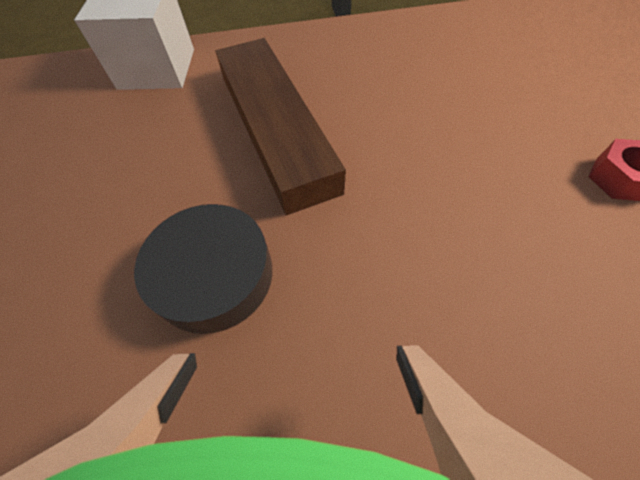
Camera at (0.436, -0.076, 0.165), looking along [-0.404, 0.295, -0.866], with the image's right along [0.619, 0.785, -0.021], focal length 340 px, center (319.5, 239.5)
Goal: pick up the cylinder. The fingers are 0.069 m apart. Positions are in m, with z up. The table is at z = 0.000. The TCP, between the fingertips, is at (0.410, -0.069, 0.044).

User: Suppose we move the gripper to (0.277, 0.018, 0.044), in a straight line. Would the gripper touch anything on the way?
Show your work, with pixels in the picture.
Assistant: Path of the gripper's tip: (296, 356) to (281, 71)
Height above the table: 0.044 m to 0.044 m
Nothing is in the way.
Answer: No.

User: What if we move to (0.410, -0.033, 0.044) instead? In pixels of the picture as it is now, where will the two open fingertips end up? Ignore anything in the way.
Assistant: (282, 297) and (465, 290)

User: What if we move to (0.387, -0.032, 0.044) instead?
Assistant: (250, 252) and (420, 246)

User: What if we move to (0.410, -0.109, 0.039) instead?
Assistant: (91, 441) and (305, 434)

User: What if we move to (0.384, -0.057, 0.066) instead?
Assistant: (169, 256) and (377, 248)

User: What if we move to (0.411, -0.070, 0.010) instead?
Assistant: (221, 377) and (381, 371)

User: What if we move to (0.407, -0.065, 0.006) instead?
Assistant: (230, 362) and (383, 356)

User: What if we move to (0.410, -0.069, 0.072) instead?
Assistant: (162, 339) and (413, 330)
